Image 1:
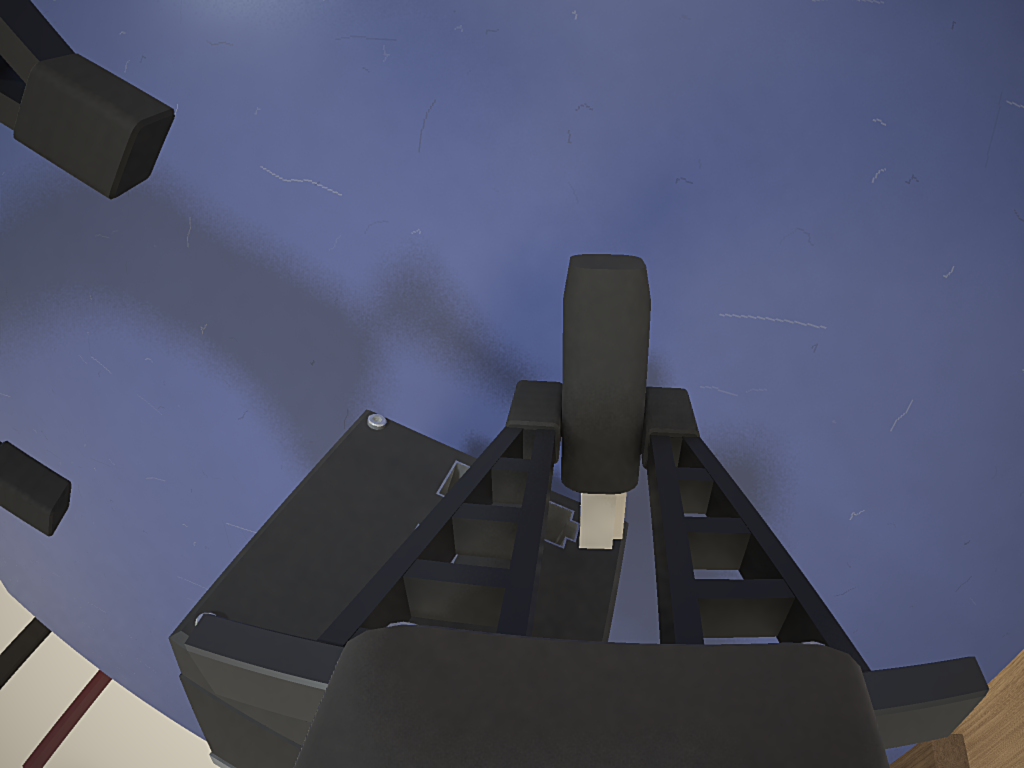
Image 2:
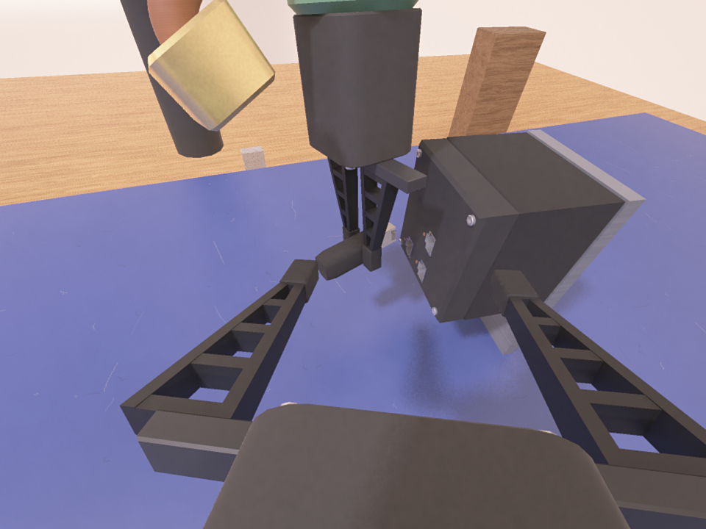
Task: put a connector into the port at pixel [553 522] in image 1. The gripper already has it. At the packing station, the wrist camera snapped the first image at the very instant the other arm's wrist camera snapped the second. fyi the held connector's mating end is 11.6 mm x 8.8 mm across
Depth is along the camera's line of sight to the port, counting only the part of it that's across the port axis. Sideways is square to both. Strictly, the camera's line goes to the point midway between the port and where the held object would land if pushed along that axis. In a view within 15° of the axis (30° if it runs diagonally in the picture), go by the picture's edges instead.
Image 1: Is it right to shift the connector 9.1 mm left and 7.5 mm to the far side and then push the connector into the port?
Not yet. Tilt the connector's back end 22 degrees right and 3 degrees to the near side, pivoting on its leading end. Roll it 7 degrees clockwise, as seen from its back end. Then make that move, and push it straight in.
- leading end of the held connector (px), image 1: (595, 532)
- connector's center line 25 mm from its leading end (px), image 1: (601, 425)
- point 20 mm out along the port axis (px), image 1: (585, 461)
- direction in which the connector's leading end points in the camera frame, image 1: [0.02, 0.93, 0.37]
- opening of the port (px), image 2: (409, 247)
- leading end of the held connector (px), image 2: (393, 231)
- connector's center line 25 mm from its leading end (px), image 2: (362, 247)
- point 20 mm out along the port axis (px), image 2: (381, 250)
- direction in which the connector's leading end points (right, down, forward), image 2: [0.83, -0.45, 0.33]
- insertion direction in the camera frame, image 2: [0.98, -0.13, 0.18]
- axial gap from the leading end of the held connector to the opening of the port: 10.5 mm
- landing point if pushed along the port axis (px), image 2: (407, 229)
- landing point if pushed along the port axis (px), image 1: (576, 562)
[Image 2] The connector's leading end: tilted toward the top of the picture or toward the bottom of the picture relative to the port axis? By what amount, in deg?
up, 19 degrees
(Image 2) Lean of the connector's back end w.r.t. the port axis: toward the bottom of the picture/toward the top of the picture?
down
